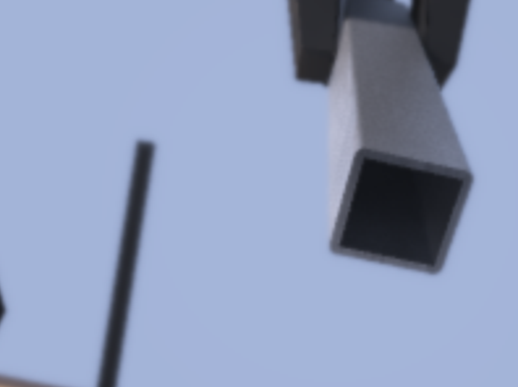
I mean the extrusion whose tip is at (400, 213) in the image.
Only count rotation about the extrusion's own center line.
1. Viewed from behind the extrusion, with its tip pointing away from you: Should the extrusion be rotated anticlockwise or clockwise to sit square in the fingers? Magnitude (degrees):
6° clockwise
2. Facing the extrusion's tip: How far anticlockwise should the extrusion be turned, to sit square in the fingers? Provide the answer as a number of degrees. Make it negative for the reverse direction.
6
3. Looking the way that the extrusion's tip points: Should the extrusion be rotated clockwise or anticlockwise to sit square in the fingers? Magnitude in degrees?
6° clockwise
